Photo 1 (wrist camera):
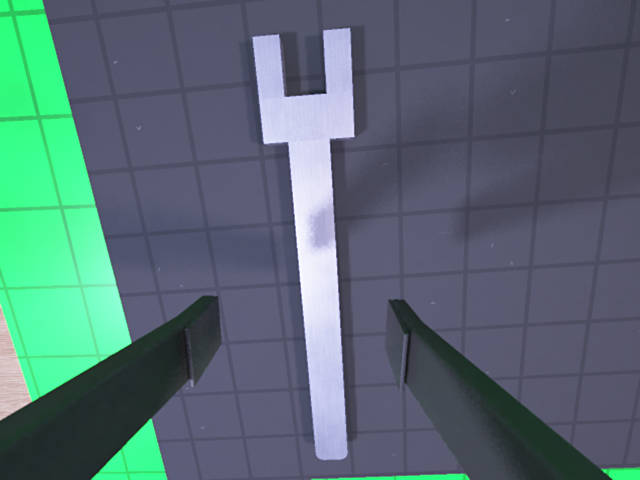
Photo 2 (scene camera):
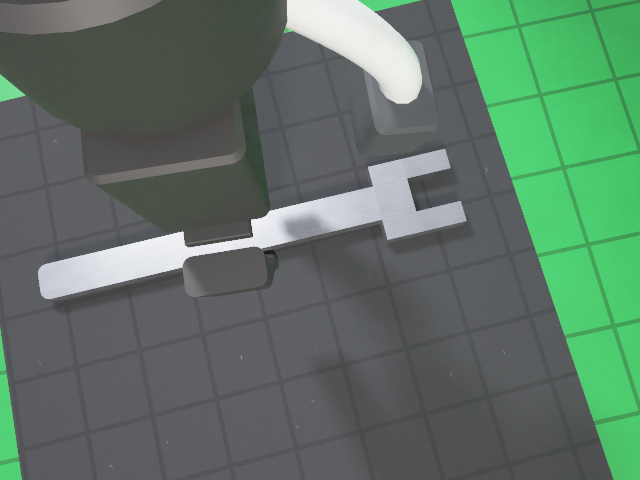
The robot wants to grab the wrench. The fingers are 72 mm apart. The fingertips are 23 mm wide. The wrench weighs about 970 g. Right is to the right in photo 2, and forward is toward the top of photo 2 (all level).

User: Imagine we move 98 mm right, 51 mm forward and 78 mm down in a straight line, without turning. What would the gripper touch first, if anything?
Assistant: The wrench
